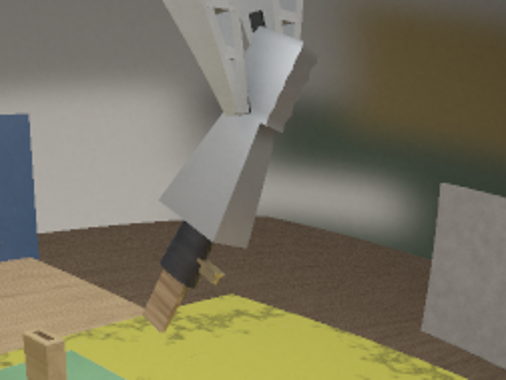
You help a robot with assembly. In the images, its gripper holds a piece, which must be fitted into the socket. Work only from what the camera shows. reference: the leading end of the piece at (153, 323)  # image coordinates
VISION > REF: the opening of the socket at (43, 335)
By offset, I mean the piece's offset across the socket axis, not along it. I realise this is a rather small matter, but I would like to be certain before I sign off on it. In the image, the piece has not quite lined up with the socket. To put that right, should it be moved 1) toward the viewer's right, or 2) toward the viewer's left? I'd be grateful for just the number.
2
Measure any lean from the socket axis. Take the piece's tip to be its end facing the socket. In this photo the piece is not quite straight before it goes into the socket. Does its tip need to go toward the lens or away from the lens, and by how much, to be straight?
Toward the lens, 12°
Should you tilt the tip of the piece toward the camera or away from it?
toward
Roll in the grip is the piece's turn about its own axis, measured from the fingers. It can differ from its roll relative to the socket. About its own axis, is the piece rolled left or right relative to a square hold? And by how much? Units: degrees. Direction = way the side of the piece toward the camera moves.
Unclear from this view: somewhere between 22° left and 8° right. I'd look again from closer, or from another side.
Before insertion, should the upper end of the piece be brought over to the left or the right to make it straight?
left
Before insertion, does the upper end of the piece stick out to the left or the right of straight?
right
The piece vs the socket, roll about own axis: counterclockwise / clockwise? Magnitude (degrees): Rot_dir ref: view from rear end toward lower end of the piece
Can't tell exactly from this view: probably between 20° clockwise and 10° counterclockwise. I'd look again from closer, or from another side.
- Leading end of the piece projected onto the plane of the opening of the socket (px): (153, 330)
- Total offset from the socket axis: 32.8 mm
